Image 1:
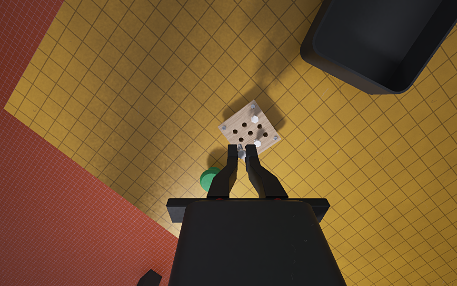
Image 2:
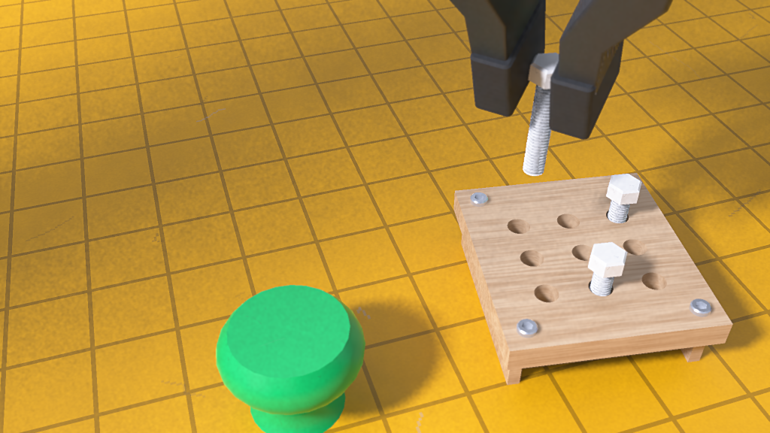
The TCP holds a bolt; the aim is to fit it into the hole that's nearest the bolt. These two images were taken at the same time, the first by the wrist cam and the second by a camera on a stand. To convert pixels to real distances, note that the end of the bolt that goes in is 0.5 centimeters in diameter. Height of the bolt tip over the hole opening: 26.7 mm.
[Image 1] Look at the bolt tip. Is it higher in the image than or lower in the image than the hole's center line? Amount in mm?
Higher, 0.2 mm
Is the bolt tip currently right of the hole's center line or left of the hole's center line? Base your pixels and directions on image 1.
Left
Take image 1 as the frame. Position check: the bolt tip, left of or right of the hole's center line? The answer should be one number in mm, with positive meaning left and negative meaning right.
3.0
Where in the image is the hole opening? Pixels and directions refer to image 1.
(241, 139)
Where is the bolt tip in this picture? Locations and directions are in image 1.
(239, 145)
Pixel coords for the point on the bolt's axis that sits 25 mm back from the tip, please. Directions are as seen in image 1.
(241, 153)
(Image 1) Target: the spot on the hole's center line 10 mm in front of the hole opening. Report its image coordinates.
(241, 141)
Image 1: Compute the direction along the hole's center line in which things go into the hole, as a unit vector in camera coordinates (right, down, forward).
[0.02, -0.26, 0.96]
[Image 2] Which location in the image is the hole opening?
(532, 258)
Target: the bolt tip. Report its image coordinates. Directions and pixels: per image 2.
(533, 170)
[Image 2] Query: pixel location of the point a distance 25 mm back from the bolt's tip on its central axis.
(549, 76)
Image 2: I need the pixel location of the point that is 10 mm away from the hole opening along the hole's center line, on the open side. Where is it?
(536, 228)
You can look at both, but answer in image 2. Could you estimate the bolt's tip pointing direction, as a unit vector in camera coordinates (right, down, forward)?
[-0.01, 0.75, 0.67]
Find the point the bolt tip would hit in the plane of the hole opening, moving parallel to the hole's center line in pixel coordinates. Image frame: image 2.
(521, 254)
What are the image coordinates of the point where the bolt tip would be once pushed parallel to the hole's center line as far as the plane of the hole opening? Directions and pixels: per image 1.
(238, 139)
